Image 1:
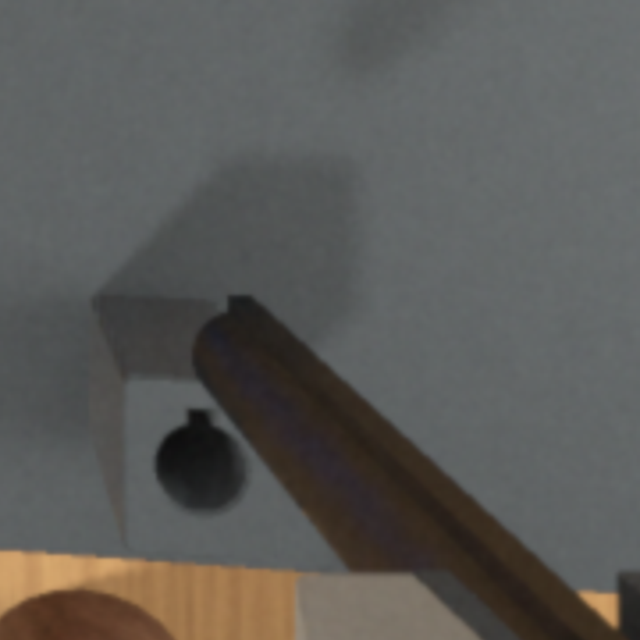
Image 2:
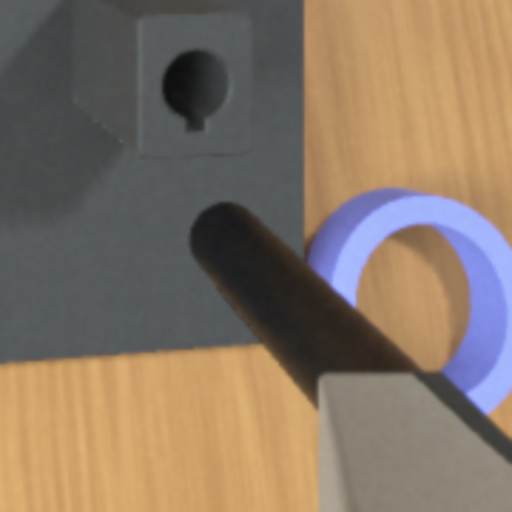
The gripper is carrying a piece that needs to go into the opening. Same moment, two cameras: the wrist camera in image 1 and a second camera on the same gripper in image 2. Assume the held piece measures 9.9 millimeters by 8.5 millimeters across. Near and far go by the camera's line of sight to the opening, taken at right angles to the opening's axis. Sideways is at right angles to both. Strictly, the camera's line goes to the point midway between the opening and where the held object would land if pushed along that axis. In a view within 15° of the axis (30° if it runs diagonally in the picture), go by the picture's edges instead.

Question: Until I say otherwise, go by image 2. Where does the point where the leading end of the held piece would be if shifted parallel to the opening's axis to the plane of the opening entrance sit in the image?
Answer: (187, 206)

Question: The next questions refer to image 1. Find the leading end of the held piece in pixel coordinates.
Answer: (237, 355)

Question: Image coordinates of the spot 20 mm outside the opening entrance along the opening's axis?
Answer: (254, 579)

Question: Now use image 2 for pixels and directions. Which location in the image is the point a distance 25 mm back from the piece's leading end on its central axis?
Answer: (335, 354)

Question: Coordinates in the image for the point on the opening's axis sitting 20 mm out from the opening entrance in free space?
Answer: (284, 136)

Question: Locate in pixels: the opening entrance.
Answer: (197, 86)

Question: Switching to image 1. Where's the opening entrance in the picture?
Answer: (201, 468)

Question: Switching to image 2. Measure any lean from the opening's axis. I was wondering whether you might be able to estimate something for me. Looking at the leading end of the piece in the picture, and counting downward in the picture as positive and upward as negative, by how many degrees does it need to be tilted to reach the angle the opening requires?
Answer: +3°

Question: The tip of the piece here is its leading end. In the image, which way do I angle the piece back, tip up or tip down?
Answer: Tip down

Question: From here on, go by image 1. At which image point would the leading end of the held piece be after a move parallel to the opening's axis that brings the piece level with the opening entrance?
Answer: (213, 319)

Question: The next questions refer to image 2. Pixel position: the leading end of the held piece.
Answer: (224, 237)

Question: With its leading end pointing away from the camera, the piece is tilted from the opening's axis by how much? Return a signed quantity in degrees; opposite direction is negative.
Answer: +4

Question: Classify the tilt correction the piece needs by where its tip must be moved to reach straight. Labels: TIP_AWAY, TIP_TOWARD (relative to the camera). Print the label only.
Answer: TIP_TOWARD

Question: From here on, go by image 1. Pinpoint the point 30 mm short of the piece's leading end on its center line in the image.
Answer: (390, 520)

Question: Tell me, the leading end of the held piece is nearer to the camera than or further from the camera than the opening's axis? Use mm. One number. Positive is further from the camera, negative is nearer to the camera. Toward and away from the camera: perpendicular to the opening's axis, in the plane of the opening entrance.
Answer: -12

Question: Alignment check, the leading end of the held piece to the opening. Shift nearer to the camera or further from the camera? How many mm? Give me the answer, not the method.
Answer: Further, 12 mm
